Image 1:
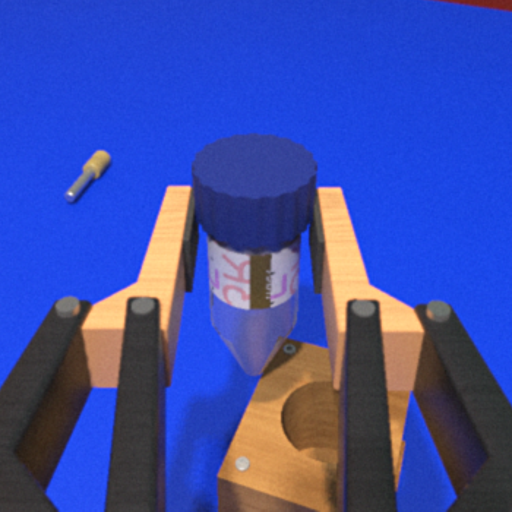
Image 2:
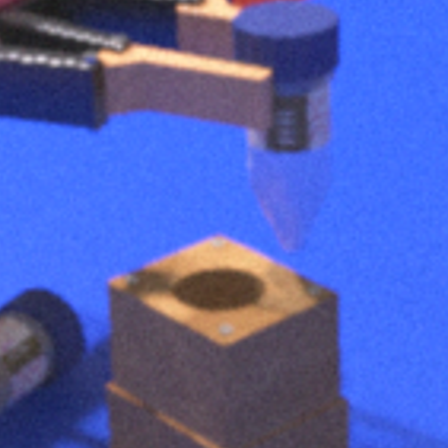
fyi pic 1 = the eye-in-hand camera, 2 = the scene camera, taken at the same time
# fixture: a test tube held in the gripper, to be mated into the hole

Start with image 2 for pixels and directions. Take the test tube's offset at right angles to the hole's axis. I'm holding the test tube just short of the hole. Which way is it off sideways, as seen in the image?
Right.
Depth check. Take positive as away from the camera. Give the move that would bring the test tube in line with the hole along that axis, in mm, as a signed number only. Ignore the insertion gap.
-13.0
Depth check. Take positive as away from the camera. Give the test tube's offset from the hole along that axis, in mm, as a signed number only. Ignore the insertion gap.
+13.0
